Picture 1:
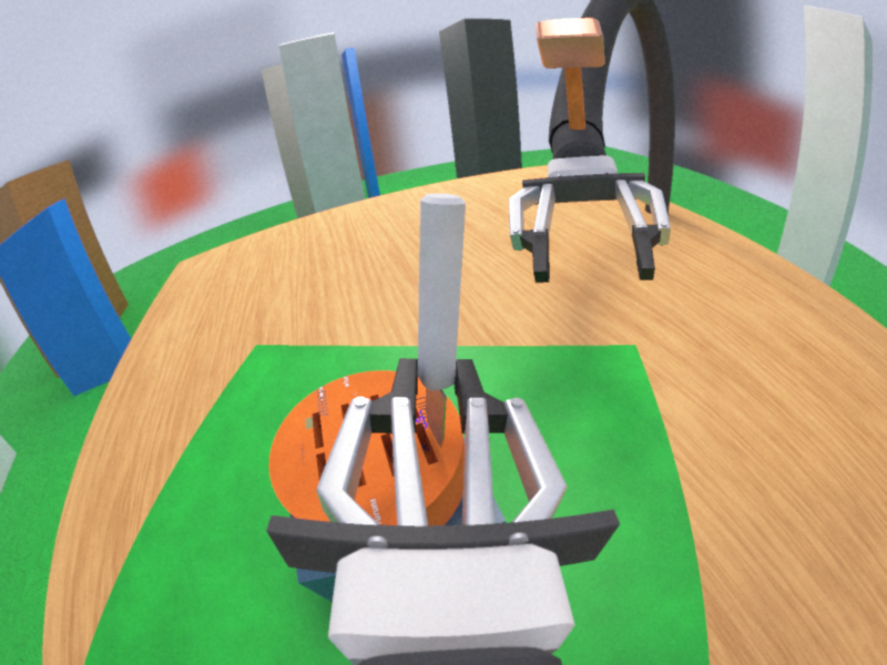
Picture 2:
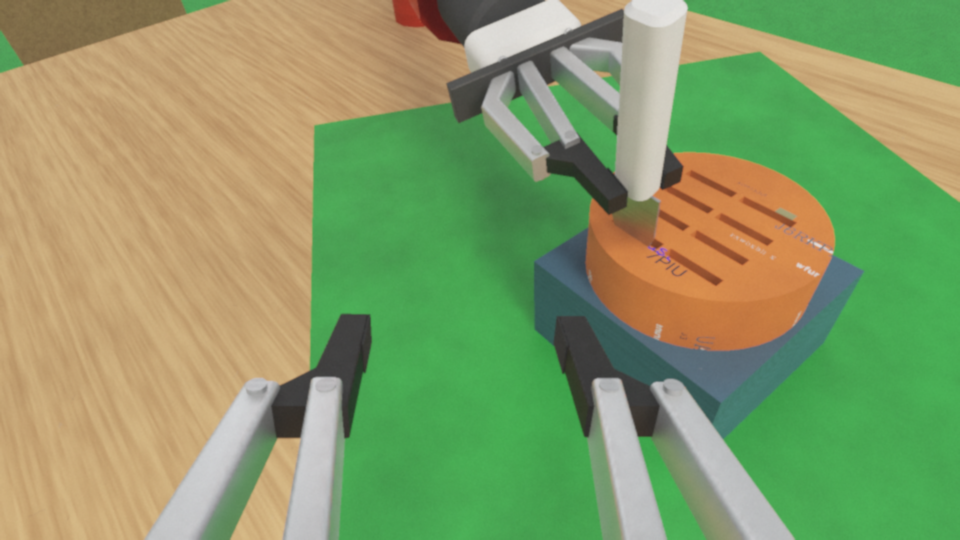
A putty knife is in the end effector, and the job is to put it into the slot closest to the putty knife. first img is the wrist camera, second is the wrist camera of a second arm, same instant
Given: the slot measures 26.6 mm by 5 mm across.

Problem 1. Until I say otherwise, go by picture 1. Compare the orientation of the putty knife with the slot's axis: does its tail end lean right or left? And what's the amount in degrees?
11° right
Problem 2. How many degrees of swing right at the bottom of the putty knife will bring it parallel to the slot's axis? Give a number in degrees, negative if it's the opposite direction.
+11
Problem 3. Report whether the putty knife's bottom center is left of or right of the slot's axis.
right
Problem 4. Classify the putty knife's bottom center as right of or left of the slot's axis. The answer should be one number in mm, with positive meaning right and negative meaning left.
+5.3
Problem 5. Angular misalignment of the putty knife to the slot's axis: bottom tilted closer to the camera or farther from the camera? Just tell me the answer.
closer
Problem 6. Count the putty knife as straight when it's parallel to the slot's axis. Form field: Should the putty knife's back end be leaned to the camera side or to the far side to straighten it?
The back end should be leaned 8° to the camera side.
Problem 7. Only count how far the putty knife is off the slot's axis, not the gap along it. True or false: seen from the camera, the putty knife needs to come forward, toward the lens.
True
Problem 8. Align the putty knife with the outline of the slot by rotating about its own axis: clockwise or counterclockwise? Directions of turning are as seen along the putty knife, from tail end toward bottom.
clockwise
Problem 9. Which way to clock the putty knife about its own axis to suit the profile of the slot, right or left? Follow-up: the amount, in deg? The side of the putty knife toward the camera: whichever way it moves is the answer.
3° left
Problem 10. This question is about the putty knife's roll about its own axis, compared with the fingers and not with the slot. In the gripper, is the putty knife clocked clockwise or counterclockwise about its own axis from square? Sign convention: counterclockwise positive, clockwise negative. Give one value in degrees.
+19
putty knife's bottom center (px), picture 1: [434, 434]
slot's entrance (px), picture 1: [425, 442]
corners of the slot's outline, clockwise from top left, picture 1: [413, 425], [422, 422], [438, 461], [428, 465]
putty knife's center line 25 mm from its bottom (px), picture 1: [435, 395]
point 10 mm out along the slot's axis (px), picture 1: [421, 430]
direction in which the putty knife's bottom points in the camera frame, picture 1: [-0.04, 0.88, 0.46]
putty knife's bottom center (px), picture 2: [631, 235]
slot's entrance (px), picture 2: [636, 232]
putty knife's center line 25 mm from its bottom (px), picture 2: [635, 199]
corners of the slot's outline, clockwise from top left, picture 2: [610, 220], [618, 216], [664, 244], [656, 249]
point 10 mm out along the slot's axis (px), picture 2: [639, 215]
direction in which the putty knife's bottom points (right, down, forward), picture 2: [0.16, 0.54, 0.83]
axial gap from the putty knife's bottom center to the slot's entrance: 2.2 mm
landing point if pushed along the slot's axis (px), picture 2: [631, 239]
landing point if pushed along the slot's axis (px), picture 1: [434, 437]
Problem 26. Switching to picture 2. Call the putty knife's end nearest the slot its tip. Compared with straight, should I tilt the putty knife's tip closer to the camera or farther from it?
Closer to the camera.
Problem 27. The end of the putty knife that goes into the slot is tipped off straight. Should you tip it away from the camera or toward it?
toward
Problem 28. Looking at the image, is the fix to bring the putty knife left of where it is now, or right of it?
The fix is to bring it right.
